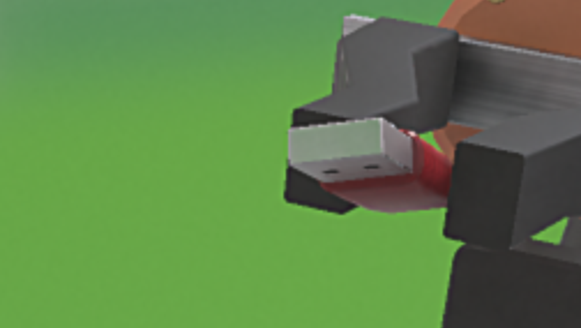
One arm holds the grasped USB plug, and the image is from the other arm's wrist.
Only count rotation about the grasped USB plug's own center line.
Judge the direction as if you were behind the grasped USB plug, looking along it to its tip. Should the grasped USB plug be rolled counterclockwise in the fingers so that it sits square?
yes
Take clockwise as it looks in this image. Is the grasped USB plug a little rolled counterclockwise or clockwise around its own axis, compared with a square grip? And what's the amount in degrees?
counterclockwise, 17°
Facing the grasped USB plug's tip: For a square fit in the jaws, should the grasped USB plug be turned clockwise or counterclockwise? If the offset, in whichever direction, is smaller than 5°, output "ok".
clockwise
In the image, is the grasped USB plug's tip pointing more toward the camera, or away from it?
toward
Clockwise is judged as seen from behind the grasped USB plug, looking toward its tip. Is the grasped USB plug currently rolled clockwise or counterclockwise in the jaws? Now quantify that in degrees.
clockwise, 17°
